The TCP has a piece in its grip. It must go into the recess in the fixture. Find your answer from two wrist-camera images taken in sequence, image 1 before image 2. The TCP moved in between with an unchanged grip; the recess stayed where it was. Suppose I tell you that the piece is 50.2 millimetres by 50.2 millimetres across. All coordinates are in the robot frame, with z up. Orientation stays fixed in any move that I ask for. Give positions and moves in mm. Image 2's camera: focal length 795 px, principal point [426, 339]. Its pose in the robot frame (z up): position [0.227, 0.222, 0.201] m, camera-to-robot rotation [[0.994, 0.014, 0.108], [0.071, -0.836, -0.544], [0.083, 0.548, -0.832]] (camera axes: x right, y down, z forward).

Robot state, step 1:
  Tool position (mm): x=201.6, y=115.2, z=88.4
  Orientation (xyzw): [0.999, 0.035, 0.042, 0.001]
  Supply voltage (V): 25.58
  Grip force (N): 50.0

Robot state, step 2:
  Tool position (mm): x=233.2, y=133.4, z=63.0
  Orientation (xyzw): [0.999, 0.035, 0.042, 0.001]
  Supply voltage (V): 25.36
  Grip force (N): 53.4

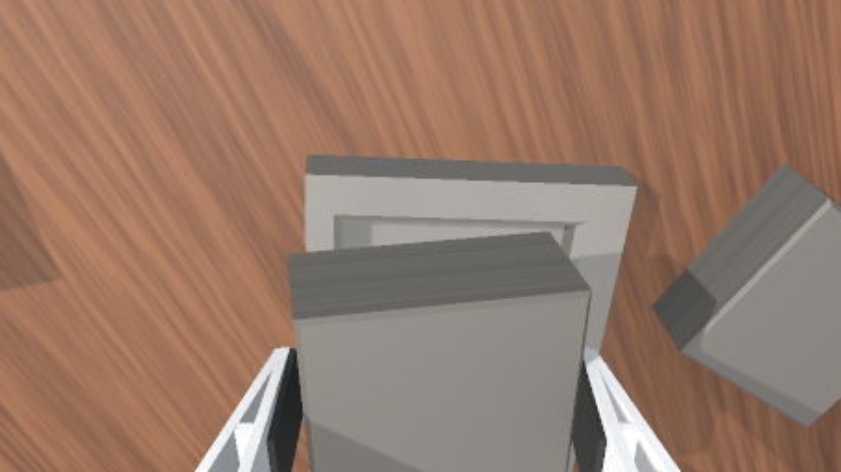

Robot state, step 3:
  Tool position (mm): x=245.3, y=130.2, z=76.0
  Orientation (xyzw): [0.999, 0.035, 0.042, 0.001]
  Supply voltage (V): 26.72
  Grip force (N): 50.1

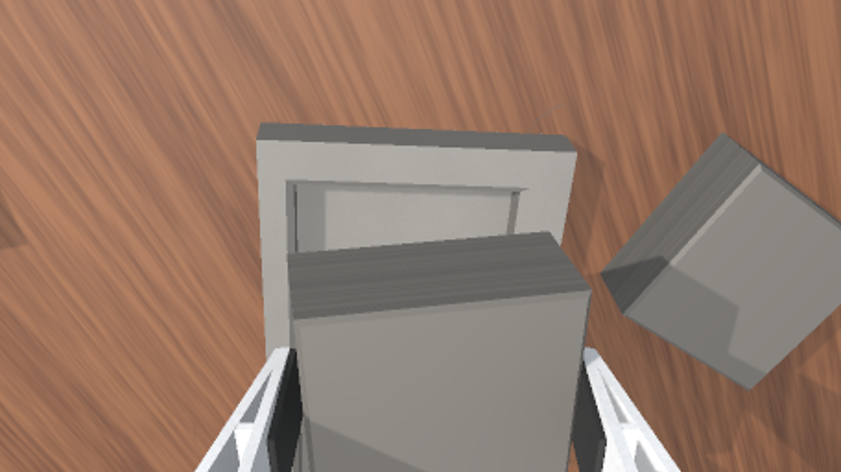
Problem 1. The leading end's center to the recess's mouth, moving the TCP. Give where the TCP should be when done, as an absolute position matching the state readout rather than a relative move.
x=245.6, y=114.5, z=24.0
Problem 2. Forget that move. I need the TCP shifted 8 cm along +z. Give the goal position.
x=245.3, y=130.2, z=156.0
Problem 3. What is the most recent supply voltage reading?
26.72 V
